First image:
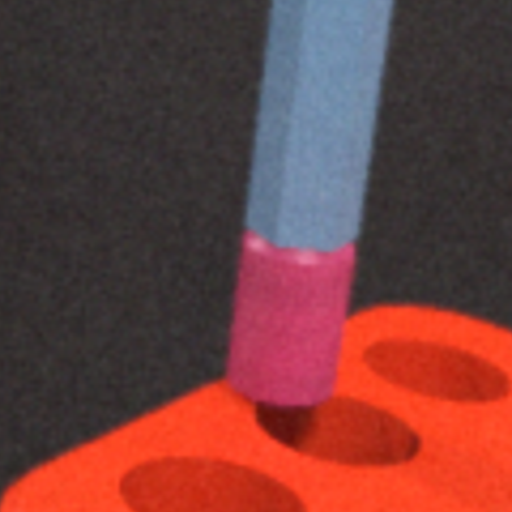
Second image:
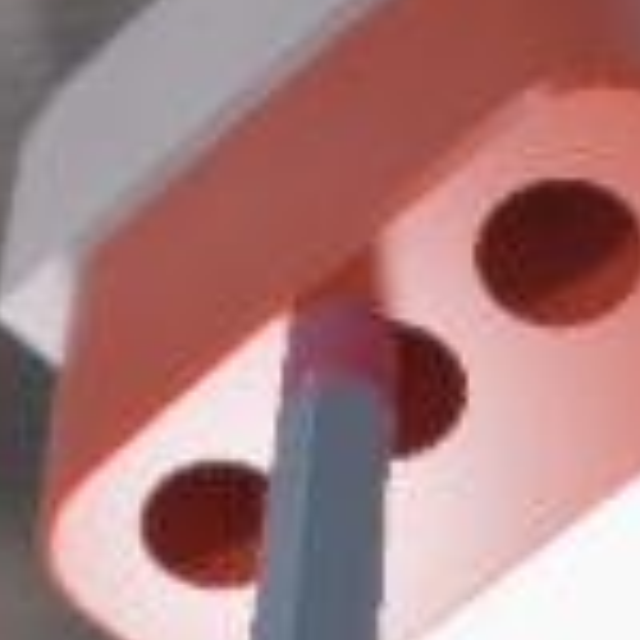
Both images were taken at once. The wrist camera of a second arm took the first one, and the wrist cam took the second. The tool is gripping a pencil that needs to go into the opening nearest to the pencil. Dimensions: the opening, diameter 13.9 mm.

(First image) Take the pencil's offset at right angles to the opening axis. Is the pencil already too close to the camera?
No

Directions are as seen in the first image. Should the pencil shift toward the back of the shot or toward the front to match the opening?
Toward the front

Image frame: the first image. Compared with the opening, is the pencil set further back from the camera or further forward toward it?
Further back

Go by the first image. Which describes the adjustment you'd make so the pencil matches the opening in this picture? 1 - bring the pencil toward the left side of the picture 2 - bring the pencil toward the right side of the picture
2

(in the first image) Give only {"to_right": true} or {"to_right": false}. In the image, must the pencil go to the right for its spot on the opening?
{"to_right": true}

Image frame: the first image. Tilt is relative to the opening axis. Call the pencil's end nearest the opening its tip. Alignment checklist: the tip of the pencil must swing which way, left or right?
left

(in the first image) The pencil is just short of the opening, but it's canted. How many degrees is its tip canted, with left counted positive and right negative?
-4°
